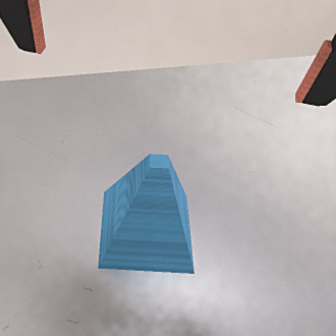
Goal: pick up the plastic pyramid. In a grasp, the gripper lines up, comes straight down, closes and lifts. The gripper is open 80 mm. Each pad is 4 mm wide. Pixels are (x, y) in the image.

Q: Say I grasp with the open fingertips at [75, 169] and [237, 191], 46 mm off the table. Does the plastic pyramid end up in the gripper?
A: Yes.
